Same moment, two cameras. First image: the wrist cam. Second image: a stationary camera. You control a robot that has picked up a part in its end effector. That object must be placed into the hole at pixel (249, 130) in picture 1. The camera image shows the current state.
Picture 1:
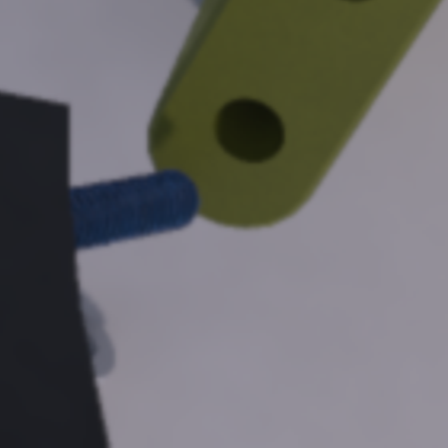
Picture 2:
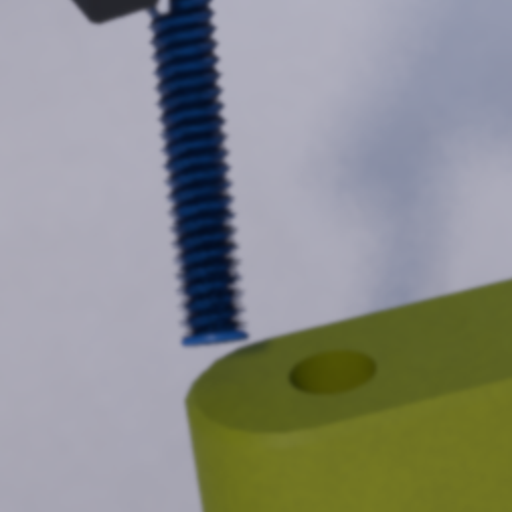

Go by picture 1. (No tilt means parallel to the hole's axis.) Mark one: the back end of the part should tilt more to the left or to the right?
right
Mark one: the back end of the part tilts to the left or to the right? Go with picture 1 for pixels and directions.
left
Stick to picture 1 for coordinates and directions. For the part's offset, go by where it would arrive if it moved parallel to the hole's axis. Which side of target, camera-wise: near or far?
Far.
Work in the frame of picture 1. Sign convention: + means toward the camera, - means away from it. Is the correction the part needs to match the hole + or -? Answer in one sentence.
The correction is +.
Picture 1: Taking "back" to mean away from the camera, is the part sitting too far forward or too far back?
too far back
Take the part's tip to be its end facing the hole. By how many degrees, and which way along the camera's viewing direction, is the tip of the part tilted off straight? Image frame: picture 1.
15° away from the camera
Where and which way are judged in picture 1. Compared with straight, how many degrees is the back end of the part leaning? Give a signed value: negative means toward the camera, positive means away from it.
-15°
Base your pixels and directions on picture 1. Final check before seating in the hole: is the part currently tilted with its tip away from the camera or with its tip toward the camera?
It is tilted with its tip 15° away from the camera.
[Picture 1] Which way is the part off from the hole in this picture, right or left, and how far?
Left, 4 mm
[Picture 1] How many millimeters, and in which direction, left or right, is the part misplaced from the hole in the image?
4 mm, left
